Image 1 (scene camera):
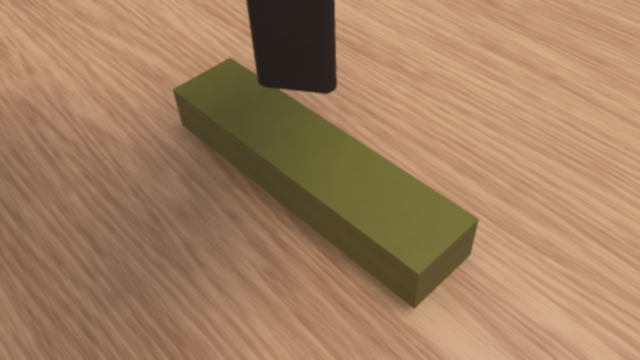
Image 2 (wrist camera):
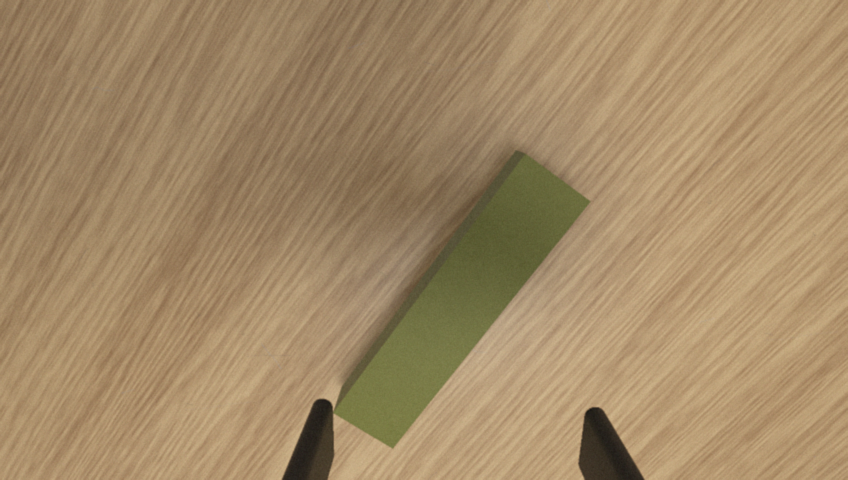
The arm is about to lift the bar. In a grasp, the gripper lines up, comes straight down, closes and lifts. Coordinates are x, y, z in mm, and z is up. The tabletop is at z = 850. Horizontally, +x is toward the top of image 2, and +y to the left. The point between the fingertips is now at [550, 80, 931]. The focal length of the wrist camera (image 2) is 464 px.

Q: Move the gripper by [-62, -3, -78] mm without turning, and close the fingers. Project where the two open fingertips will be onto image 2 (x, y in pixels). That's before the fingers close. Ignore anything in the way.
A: [379, 436] and [524, 440]

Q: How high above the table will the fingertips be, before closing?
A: 4 mm

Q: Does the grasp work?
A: No.
